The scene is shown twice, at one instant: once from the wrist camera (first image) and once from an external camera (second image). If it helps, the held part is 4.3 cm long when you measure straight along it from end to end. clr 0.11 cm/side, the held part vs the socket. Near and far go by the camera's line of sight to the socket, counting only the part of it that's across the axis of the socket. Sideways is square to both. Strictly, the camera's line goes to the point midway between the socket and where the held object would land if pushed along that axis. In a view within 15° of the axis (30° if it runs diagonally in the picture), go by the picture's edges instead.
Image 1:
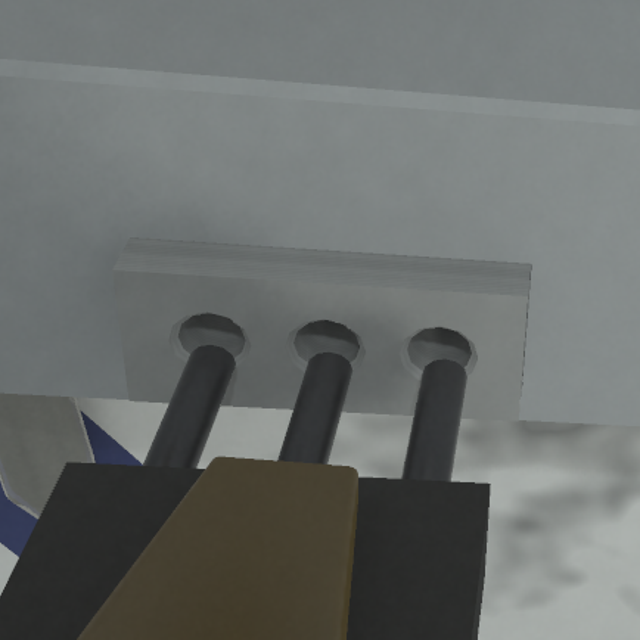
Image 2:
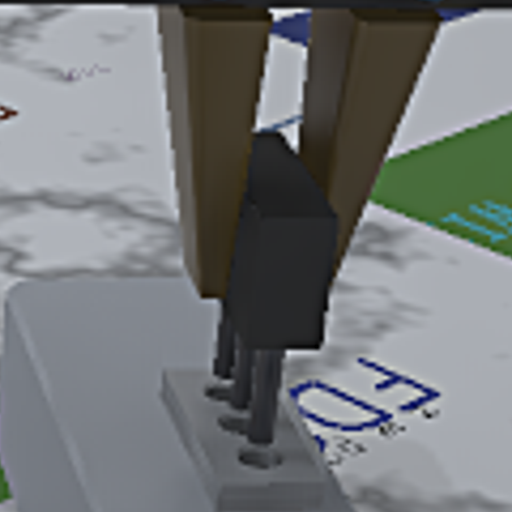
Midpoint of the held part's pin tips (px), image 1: (329, 369)
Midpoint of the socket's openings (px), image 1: (325, 349)
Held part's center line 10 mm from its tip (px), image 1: (309, 439)
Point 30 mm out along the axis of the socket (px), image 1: (256, 585)
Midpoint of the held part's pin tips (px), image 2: (242, 405)
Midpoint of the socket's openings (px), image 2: (241, 423)
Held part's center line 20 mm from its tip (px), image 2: (255, 300)
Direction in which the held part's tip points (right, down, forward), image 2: [-0.09, 0.87, 0.48]
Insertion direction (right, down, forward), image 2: [-0.09, 0.88, 0.47]
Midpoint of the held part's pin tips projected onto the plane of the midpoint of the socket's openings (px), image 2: (240, 420)
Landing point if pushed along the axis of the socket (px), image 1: (334, 350)
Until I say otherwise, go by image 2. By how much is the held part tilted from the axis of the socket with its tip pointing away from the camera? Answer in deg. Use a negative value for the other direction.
0
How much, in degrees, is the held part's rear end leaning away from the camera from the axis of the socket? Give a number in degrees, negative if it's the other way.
0
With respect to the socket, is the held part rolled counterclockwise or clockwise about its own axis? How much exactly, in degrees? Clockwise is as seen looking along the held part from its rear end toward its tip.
0°
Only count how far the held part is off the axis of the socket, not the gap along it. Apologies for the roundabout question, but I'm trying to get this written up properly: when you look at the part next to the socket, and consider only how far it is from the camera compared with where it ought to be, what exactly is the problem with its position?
It's too far from the camera
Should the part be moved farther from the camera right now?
No
